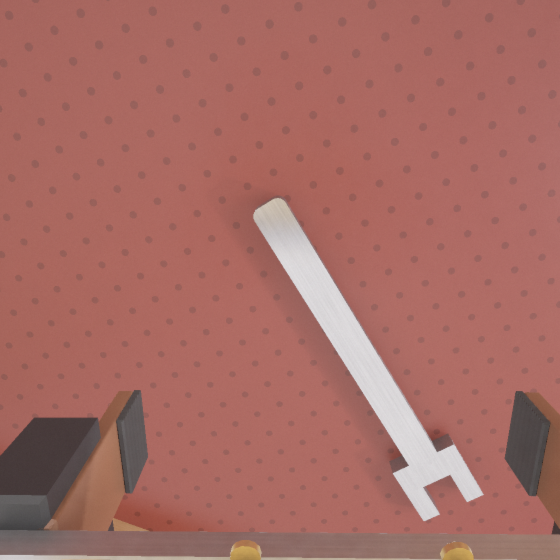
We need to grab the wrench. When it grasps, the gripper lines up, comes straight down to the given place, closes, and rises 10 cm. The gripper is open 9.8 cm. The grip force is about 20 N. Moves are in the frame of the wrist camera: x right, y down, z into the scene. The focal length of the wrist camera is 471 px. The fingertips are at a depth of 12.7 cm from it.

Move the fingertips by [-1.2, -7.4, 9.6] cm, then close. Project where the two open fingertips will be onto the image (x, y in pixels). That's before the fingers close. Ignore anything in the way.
[178, 205] and [385, 204]

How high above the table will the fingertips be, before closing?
0.5 cm

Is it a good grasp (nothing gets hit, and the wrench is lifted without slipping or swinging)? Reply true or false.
false

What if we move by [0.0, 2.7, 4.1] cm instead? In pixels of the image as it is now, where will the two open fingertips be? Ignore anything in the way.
[178, 462] and [452, 464]

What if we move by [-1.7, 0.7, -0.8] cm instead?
[68, 460] and [455, 462]
